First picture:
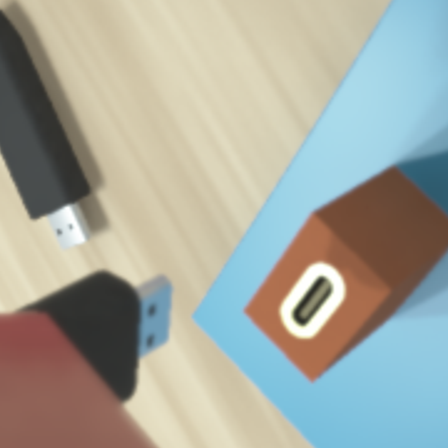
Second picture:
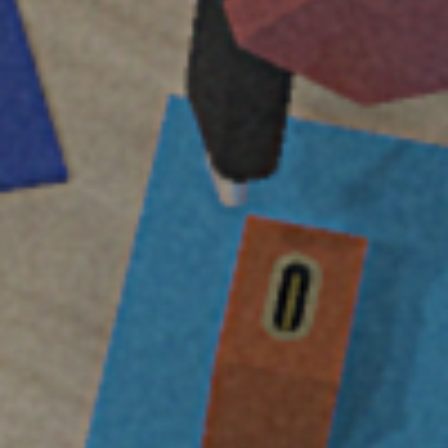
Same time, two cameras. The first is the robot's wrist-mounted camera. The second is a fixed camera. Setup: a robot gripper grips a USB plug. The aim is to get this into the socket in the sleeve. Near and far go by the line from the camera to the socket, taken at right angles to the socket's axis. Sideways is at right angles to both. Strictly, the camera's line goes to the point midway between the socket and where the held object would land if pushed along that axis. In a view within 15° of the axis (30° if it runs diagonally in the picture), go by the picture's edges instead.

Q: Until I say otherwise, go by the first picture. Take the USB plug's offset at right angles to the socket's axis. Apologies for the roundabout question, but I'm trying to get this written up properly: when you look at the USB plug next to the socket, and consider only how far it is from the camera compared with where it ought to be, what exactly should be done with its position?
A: Move it closer to the camera

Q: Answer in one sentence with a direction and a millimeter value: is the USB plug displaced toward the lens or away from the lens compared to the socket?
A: It is displaced 2 mm away from the lens.

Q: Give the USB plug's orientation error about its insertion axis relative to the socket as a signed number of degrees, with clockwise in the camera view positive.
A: -25.8°

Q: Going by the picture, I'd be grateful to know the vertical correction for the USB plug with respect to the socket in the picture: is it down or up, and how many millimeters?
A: Down, 8 mm
